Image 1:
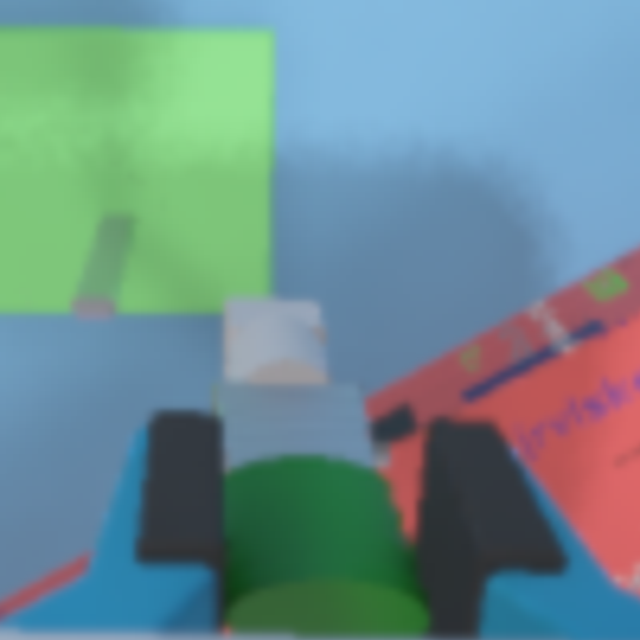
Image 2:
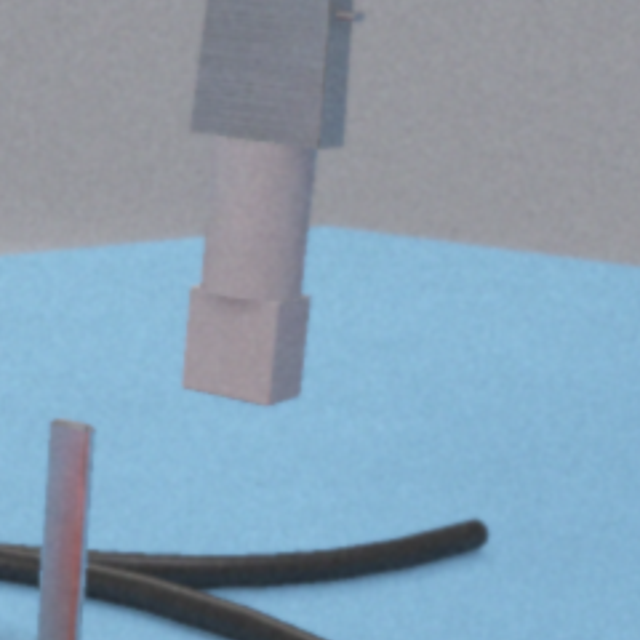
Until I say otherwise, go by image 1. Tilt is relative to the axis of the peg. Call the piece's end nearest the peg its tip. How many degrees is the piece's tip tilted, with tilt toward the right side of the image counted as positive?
-2°
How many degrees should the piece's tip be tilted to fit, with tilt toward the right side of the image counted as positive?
2°
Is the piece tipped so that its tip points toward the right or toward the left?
Its tip points toward the left.
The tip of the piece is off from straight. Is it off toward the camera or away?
toward
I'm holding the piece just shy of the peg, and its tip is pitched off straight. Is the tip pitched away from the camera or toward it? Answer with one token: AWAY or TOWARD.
TOWARD
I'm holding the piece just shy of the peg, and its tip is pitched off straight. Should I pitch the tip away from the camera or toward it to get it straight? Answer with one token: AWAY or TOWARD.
AWAY
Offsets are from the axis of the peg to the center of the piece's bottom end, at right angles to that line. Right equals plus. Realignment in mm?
-20.5 mm
